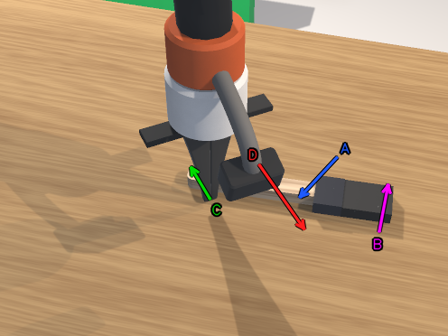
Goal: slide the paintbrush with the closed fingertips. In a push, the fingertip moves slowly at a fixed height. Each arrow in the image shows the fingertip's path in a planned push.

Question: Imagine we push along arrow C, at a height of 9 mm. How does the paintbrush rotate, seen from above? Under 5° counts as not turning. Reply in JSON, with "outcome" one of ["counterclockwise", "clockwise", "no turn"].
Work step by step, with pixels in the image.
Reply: The push goes from (209, 198) to (191, 167).
In the image, it goes mostly up.
The center of mass is at (305, 192).
The push's line passes left of the center of mass.
Pushing up, left of the center of mass, turns it clockwise.
Answer: {"outcome": "clockwise"}
